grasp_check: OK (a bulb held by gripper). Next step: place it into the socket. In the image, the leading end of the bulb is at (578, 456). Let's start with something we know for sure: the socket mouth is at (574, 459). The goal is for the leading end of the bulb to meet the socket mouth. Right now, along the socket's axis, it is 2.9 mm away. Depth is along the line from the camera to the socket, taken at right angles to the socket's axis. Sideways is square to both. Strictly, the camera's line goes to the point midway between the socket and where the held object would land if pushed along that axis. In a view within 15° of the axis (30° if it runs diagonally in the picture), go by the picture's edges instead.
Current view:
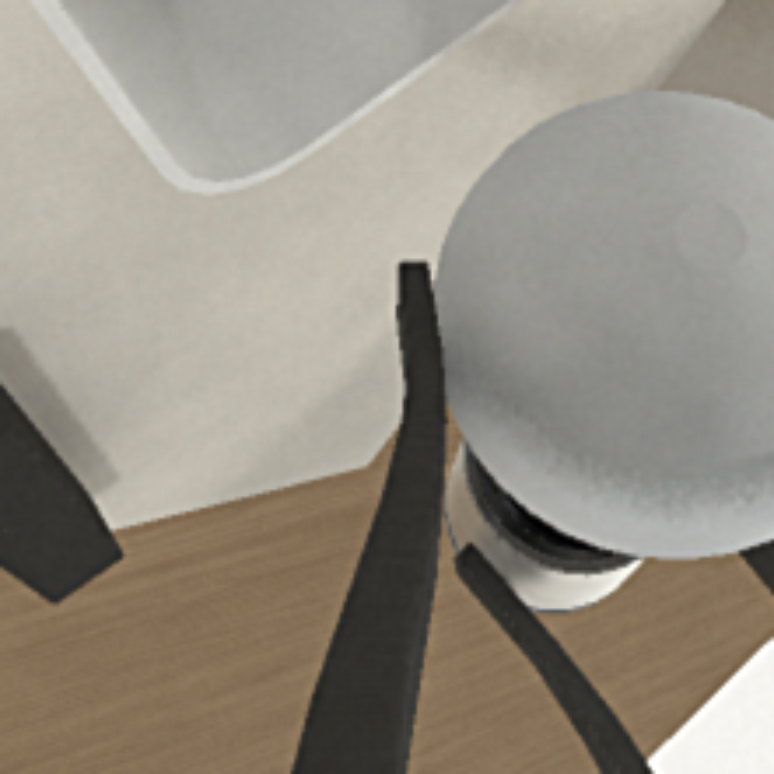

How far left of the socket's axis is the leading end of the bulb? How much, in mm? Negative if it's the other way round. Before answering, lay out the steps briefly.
Leading end at (578, 456), socket at (574, 459)
Gap along the axis ≈ 2.9 mm
Pushed straight in, it lands at (575, 461)
Its miss has a component of 1.7 px right
Scale that way ≈ 7.66 px/mm
Offset = 1.7 / 7.66 = 0.2 mm
Final answer: -0.2
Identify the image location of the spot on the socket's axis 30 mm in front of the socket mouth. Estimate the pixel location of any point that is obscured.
(612, 397)
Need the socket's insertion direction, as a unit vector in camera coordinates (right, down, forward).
[0.00, 0.47, 0.88]
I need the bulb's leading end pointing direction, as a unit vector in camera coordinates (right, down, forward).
[0.00, 0.48, 0.88]
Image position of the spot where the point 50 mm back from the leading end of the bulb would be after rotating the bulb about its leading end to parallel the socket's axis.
(650, 339)
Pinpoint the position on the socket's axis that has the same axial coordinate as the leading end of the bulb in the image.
(578, 454)
